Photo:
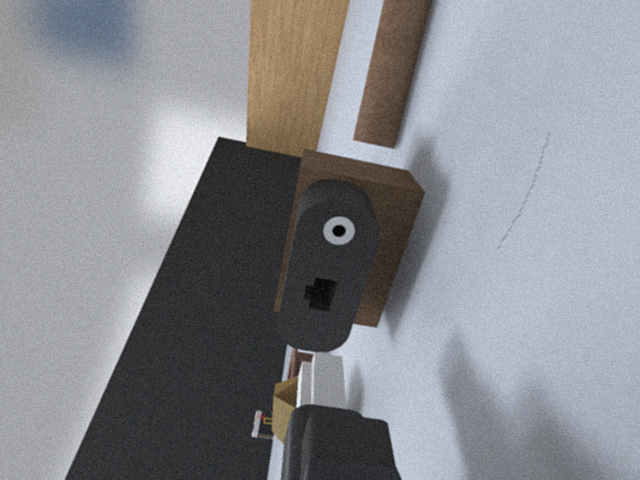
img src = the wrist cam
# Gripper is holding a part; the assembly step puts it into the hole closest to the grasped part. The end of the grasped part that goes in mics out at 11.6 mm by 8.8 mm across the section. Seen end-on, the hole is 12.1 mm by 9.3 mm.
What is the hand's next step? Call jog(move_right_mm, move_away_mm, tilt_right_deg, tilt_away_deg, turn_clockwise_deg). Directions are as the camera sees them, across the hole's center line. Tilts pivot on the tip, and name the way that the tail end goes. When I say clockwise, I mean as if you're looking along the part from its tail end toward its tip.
jog(0.1, 0.1, 0, 0, 0)
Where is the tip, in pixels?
[323, 371]
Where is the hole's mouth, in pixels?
[322, 295]
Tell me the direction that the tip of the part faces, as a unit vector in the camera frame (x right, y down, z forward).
[0.00, -0.45, 0.89]
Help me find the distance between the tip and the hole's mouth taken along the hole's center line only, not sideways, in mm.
31 mm
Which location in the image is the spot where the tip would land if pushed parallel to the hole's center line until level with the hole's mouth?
[322, 294]
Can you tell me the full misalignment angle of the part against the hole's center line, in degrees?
0 deg
